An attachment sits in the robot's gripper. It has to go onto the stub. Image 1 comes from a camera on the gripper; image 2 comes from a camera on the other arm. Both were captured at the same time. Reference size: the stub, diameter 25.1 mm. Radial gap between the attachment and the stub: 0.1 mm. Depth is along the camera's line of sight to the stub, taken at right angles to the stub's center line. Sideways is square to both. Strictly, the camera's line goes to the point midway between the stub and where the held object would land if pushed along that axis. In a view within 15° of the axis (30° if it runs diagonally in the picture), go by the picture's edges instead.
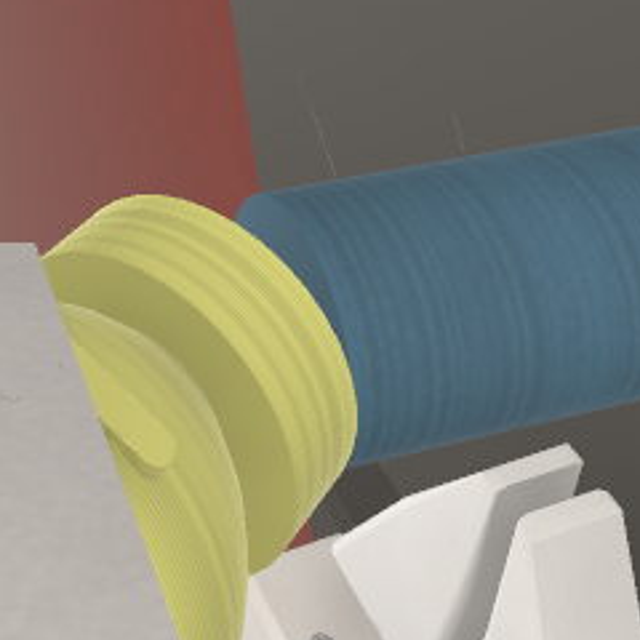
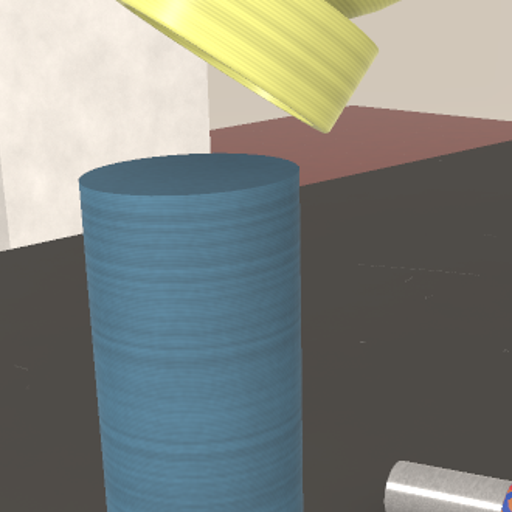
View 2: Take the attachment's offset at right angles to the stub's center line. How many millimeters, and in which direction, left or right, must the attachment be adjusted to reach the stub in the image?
4 mm, left
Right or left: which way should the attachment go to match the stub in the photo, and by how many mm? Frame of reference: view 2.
Left, 4 mm
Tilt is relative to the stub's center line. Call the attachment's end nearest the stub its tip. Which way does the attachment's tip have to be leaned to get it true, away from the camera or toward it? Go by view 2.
Away
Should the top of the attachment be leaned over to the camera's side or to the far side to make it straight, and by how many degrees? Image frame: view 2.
To the camera's side, 7.3 degrees.
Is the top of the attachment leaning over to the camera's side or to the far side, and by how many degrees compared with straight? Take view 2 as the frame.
To the far side, 7.3 degrees.
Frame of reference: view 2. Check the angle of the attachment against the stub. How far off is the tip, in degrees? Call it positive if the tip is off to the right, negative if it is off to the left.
-34.2°
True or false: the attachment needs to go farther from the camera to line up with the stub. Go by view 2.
False
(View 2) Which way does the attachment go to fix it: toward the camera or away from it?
Toward the camera, 6 mm.
